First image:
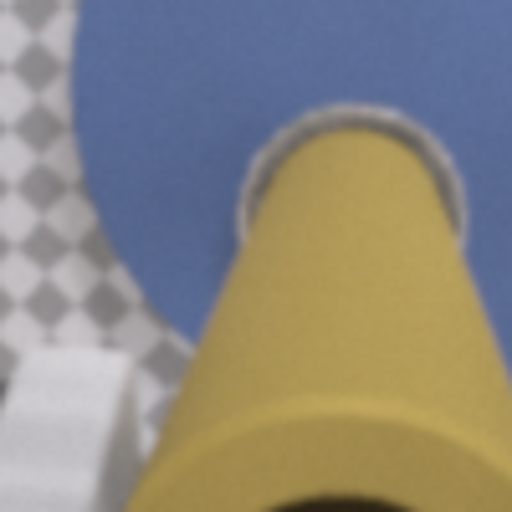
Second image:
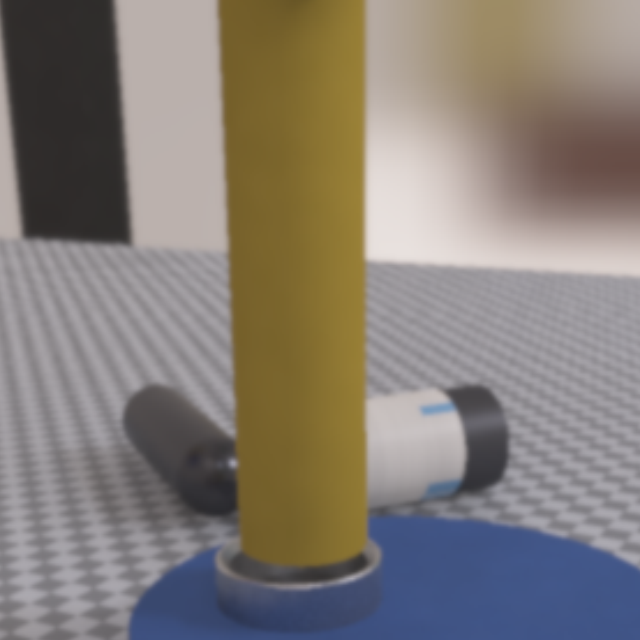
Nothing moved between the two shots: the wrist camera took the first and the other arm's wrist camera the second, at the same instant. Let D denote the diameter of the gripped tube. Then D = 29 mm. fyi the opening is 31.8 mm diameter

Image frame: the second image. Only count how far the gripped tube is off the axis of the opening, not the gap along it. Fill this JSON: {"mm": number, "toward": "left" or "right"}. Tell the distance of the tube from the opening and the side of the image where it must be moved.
{"mm": 1.2, "toward": "left"}
